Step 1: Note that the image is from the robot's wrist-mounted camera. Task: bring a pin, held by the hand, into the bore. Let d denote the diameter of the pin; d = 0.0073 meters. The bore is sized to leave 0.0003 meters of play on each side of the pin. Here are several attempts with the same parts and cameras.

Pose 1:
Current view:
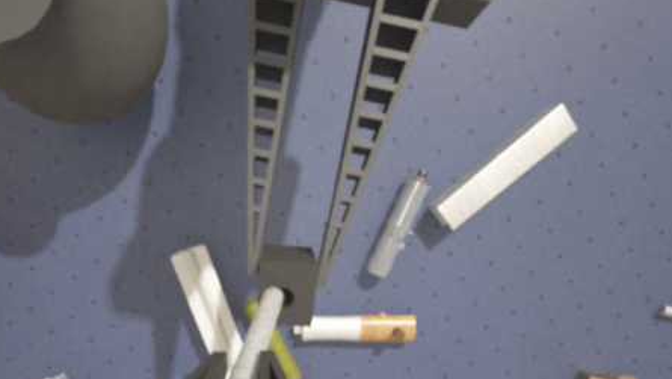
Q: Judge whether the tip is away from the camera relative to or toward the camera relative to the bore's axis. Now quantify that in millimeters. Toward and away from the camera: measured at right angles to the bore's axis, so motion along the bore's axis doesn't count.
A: Toward, 2 mm
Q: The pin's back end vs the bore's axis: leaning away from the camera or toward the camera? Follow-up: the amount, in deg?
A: Away, 10 degrees
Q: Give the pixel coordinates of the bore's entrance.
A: (283, 299)
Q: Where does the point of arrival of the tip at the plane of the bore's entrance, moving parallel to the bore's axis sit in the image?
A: (273, 293)

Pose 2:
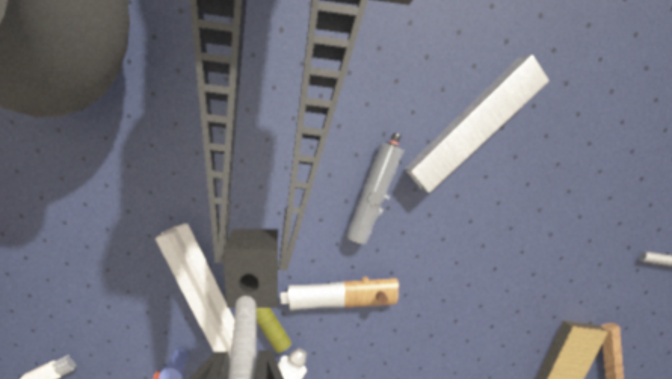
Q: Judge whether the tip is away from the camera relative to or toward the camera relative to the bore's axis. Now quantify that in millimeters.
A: Away, 2 mm
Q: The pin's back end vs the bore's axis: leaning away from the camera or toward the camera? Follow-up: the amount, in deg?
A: Toward, 1 degree
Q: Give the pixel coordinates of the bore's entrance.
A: (248, 283)
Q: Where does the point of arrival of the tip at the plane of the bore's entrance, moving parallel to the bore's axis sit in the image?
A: (248, 287)

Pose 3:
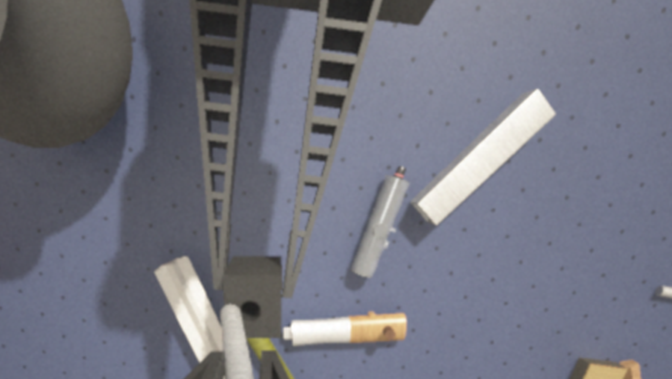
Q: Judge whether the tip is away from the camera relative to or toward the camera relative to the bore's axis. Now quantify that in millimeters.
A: Away, 2 mm
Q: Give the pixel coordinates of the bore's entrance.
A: (250, 311)
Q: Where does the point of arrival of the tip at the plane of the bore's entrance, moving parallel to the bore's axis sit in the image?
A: (230, 313)

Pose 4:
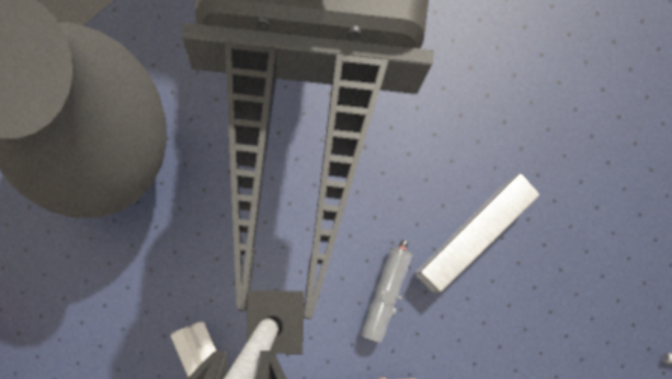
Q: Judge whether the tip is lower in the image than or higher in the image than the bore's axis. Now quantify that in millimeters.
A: 0 mm
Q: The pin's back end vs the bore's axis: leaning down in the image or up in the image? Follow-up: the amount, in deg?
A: Down, 8 degrees
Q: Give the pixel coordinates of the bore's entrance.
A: (272, 327)
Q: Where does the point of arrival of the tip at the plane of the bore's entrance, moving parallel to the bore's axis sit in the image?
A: (268, 328)

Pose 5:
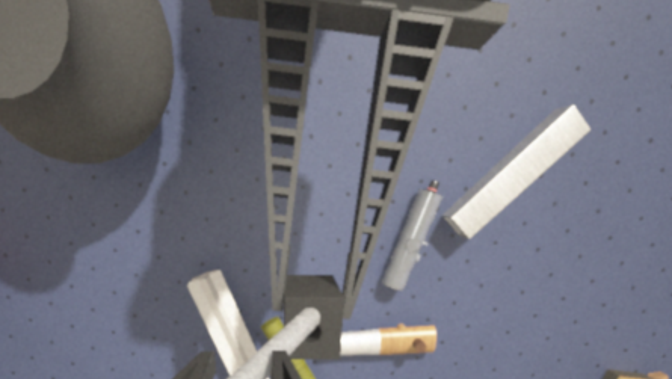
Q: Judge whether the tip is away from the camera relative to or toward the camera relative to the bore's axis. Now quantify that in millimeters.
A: Toward, 7 mm
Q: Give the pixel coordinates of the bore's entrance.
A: (310, 333)
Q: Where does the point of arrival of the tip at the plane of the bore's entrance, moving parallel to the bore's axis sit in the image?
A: (310, 316)

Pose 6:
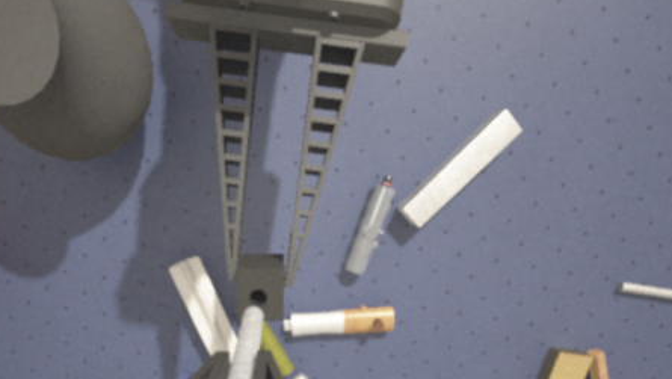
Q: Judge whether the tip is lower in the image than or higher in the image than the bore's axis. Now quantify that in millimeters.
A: Higher, 4 mm
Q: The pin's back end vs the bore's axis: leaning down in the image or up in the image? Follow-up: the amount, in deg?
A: 0 degrees
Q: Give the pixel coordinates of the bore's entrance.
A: (258, 298)
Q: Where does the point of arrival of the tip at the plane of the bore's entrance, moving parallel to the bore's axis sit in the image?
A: (257, 290)
